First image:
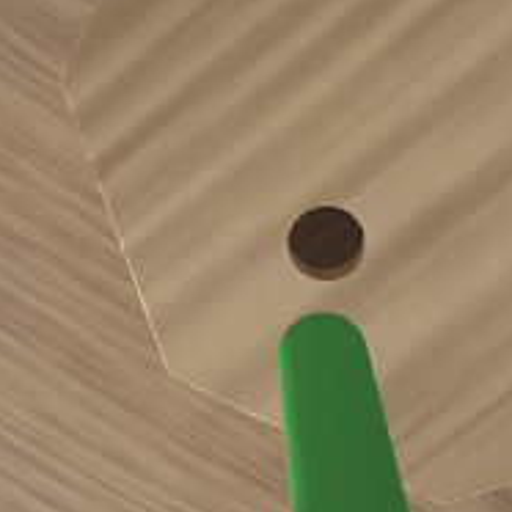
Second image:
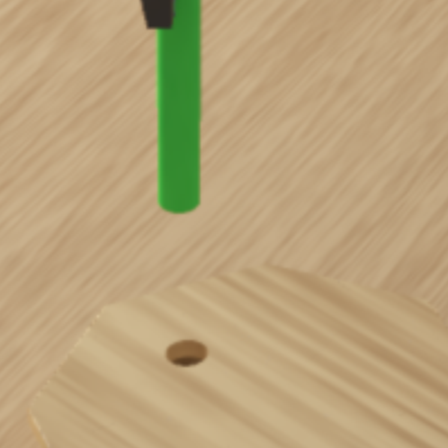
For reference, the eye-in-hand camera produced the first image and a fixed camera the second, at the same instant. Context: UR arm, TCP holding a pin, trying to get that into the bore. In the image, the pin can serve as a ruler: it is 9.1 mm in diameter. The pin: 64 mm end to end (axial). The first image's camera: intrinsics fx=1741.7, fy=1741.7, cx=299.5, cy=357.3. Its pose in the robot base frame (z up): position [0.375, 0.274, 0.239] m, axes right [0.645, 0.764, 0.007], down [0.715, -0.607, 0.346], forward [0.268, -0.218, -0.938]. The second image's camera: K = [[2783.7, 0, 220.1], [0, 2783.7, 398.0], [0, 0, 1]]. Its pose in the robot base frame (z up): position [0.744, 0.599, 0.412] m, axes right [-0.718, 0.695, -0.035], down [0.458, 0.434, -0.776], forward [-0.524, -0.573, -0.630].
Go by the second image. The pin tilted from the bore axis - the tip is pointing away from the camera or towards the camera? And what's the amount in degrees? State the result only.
Away, 2°

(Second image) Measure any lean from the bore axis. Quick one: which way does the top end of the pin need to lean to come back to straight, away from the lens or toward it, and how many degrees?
Away from the lens, 2°

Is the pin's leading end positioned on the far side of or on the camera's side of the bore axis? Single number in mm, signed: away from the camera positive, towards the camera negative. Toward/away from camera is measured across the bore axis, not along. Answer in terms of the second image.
1

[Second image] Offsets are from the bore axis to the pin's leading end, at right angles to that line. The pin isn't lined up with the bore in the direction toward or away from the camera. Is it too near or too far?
Too far
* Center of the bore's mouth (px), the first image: (326, 243)
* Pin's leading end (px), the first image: (322, 355)
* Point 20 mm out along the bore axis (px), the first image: (330, 295)
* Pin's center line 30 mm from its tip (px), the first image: (341, 464)
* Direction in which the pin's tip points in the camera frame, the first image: [-0.04, -0.31, 0.95]
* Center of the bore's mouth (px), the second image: (186, 353)
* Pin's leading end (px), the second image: (179, 200)
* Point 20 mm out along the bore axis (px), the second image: (182, 280)
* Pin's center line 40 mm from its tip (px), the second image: (178, 41)
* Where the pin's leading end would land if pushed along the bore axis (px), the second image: (187, 349)
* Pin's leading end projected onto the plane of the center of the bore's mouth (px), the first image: (316, 242)
